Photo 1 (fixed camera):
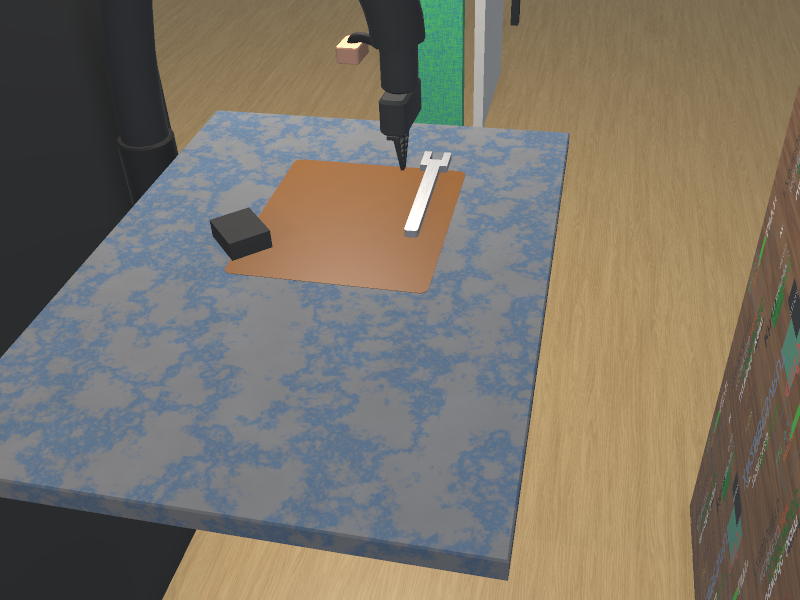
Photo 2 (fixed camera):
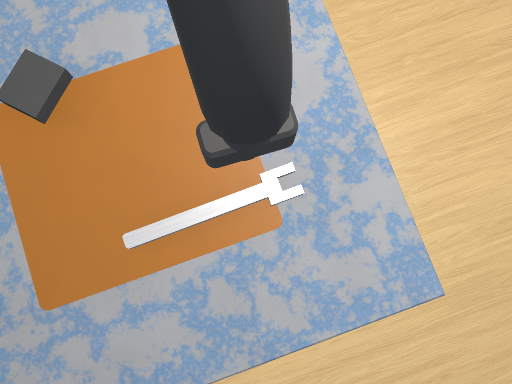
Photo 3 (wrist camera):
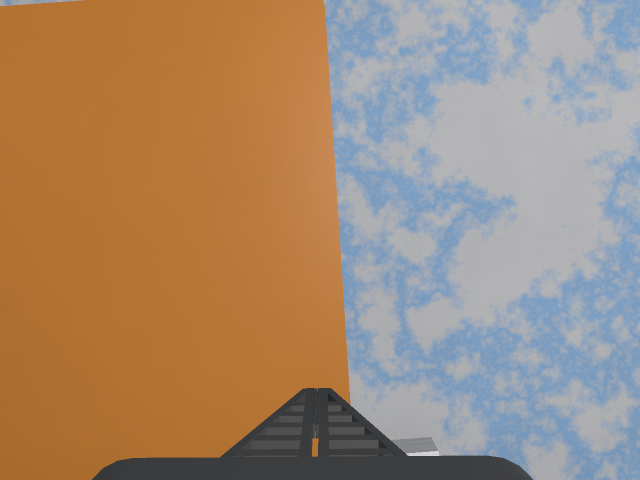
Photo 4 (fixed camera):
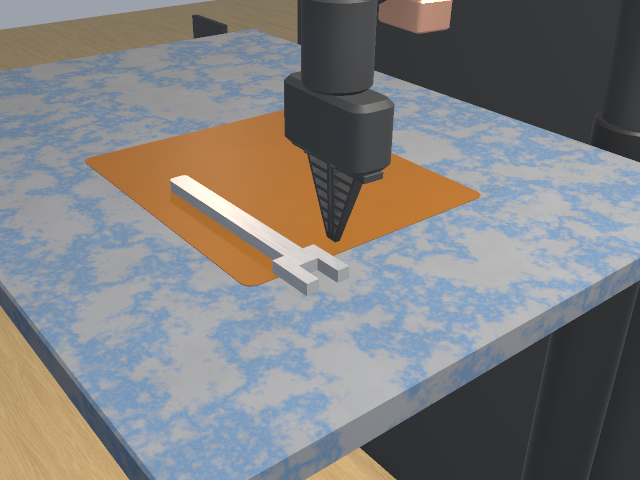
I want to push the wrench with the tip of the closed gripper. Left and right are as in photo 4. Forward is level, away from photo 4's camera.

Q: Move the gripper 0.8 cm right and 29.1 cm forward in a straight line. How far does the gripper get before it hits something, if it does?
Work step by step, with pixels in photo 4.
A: Path of the gripper's tip: [333, 238] to [336, 116]
Height above the table: 0.5 cm to 0.5 cm
After 23.8 cm, a finger hits the box at [330, 111].
Answer: About 23.8 cm
